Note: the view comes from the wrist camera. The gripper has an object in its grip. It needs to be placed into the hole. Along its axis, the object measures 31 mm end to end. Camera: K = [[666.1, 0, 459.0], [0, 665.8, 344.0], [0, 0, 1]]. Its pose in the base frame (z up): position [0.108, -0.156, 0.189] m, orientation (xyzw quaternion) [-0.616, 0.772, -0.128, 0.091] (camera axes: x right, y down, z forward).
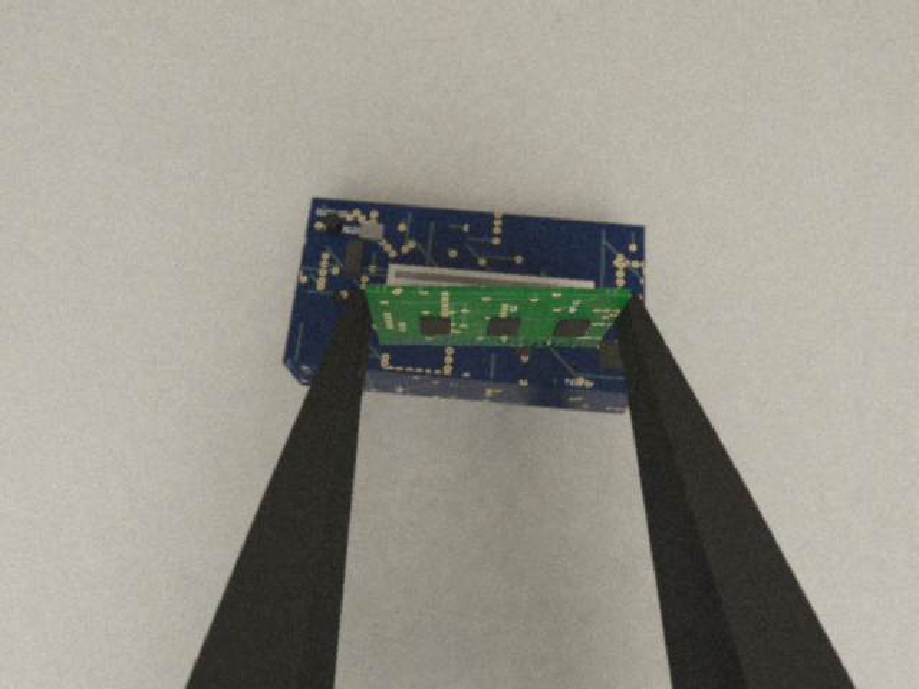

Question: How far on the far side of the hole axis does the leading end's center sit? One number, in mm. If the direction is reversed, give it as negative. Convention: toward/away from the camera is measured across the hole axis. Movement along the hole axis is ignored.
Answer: -21
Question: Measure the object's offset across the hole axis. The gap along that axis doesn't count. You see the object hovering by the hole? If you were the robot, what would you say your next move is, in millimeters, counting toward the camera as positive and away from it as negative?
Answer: -21 mm
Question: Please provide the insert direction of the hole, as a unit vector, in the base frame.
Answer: [0.00, 0.00, -1.00]
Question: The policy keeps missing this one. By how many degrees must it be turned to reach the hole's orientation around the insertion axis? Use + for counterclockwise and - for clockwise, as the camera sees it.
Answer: -5°
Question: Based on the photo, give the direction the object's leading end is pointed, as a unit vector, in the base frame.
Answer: [0.00, 0.00, -1.00]
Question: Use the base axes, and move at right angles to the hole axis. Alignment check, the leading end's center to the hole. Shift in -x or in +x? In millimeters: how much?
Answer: +x, 20 mm
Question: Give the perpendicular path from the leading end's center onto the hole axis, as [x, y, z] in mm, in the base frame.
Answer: [19.8, -6.4, 0.0]
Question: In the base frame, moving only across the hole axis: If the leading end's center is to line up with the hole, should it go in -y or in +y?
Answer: -y
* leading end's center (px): (488, 342)
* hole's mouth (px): (490, 282)
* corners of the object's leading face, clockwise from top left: (383, 337), (592, 340), (593, 347), (382, 344)
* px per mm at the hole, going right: 3.9
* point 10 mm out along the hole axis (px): (493, 266)
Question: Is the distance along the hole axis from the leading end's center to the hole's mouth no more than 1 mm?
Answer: no
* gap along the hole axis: 14 mm
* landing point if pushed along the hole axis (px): (484, 359)
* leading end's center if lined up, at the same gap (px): (494, 259)
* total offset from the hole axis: 21 mm
